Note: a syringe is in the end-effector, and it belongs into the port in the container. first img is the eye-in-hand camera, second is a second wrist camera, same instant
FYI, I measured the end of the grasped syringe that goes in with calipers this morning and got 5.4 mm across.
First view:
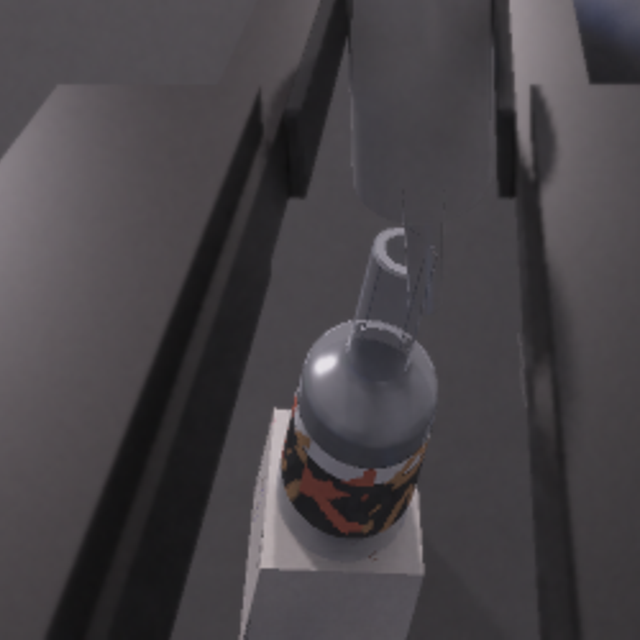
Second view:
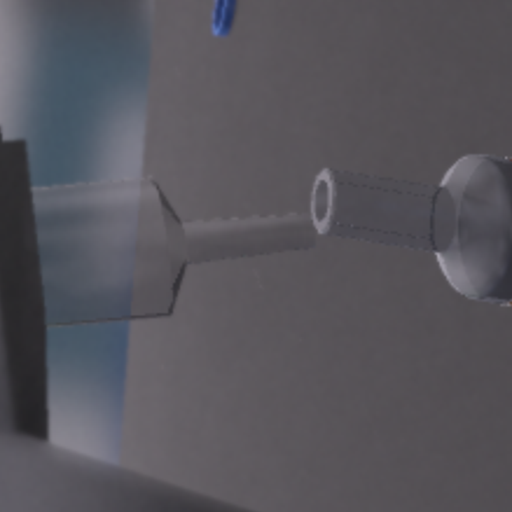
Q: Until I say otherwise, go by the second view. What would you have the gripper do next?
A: Tilt the syringe's rear end 14.4° up in the image, pivoting on its tip. Shift the syringe 4.2 mm up in the image and 15.2 mm away from the camera. Then push it straight in.
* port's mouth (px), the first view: (405, 250)
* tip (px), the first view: (425, 301)
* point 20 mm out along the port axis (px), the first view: (436, 128)
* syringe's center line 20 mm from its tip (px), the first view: (423, 166)
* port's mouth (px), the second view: (321, 200)
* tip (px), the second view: (310, 230)
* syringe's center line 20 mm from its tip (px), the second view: (155, 245)
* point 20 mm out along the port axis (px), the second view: (187, 179)
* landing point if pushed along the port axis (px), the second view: (359, 238)
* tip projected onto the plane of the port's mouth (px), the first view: (413, 343)
